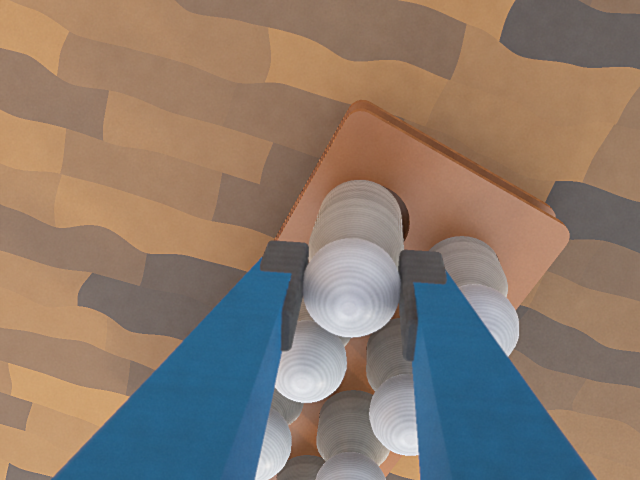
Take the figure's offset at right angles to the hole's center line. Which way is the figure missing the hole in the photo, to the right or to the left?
It's missing it to the left.
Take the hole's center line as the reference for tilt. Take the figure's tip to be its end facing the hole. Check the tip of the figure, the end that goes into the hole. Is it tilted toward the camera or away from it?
Away from it
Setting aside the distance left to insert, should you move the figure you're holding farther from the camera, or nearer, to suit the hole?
Farther
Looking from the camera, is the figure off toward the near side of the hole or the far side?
Near side
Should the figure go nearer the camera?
No
